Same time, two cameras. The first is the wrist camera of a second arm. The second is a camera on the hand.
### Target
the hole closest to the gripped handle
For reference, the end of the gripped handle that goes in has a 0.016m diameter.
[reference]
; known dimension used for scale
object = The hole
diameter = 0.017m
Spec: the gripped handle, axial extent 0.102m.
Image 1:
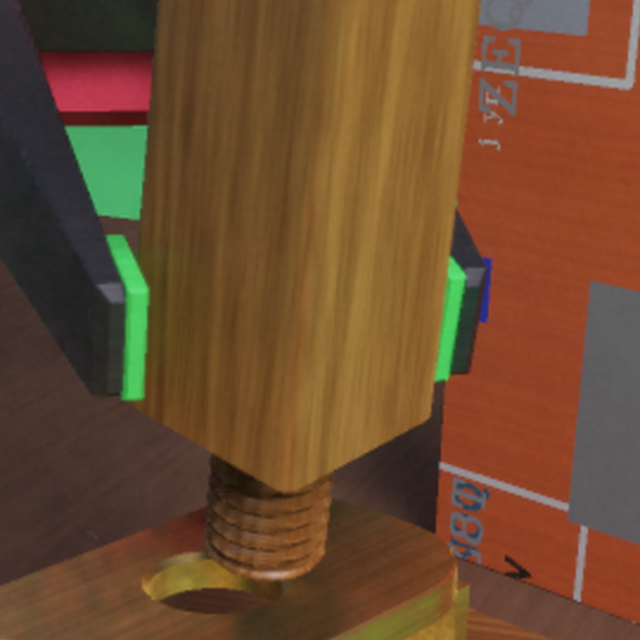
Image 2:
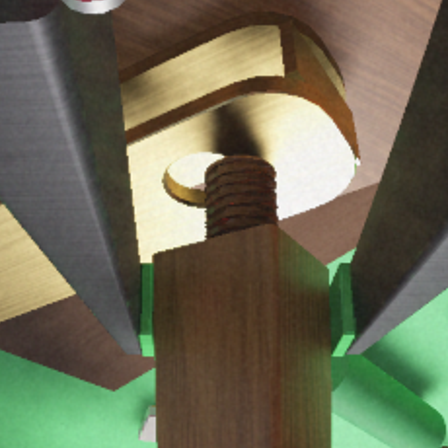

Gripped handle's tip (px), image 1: [263, 547]
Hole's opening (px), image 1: [215, 581]
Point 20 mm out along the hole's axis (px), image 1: [217, 431]
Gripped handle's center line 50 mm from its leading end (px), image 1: [301, 188]
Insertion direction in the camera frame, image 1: [-0.02, 0.93, 0.37]
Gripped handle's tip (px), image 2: [240, 171]
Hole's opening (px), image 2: [204, 181]
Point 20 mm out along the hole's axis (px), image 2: [204, 254]
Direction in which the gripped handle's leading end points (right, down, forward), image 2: [0.01, -0.94, 0.34]
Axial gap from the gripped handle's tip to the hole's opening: 1.6 mm
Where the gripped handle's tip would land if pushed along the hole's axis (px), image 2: [240, 166]
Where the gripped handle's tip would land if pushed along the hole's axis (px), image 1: [263, 558]
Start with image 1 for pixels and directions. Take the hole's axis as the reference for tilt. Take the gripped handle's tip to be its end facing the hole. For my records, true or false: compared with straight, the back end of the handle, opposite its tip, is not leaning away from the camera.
True
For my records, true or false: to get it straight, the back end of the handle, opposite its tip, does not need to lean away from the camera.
False
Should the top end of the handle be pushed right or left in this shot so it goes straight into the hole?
Left.
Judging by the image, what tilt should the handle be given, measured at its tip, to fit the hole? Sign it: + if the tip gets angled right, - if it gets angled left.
4°
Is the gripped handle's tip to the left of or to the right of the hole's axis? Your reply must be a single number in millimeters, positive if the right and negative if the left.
6.0
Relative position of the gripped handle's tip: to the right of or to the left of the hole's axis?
Right
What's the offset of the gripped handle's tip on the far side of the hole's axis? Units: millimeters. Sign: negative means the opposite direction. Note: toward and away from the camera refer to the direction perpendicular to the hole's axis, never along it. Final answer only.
7.1
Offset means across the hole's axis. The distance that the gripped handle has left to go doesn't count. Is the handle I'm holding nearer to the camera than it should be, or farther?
It's farther than it should be.
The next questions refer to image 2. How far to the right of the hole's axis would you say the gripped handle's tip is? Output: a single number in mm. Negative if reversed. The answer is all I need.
7.9
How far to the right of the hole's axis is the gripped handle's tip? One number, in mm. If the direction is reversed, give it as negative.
7.9
